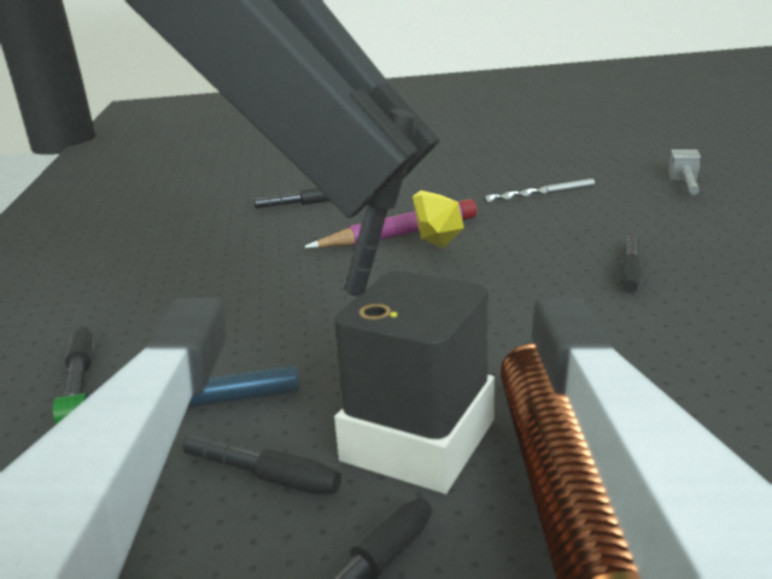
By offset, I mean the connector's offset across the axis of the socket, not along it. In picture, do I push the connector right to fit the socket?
Yes

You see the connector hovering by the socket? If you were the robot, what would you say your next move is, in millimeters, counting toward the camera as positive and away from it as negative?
+3.0 mm

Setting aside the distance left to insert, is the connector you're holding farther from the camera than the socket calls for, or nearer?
Farther

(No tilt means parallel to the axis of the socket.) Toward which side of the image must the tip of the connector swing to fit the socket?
Right

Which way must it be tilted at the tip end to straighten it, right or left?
right

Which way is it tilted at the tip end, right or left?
left

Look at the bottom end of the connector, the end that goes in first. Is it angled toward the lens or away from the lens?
away
